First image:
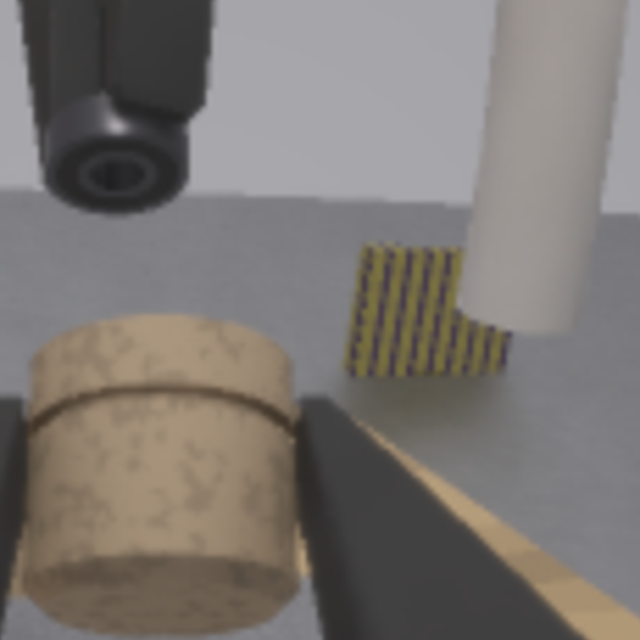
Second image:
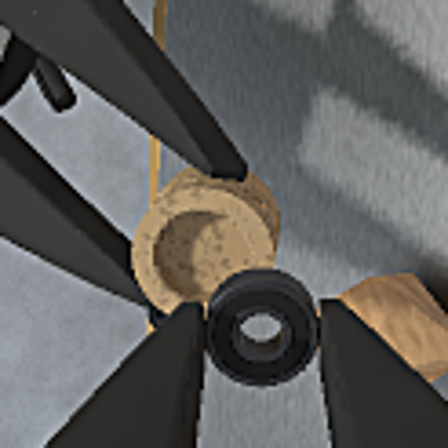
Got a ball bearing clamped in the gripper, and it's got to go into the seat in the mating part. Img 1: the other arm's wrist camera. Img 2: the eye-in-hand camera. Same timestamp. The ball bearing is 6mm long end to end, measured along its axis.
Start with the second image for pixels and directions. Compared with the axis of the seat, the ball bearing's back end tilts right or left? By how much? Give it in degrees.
right, 4 deg

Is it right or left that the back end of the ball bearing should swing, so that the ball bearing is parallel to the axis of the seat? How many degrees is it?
left, 4 deg
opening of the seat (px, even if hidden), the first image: (161, 372)
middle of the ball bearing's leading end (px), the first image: (117, 175)
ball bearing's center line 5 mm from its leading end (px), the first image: (116, 139)
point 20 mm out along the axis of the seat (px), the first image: (161, 195)
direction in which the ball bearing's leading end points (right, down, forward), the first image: [0.03, 0.90, -0.43]
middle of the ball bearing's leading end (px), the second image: (261, 320)
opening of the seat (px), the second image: (202, 257)
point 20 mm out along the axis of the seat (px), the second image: (186, 296)
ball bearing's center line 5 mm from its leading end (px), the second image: (261, 333)
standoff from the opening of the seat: 29.5 mm
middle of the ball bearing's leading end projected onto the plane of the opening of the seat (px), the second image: (272, 259)
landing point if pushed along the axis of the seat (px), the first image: (113, 415)

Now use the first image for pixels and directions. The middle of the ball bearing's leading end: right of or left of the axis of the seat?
left

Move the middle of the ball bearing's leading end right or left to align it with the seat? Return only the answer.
right
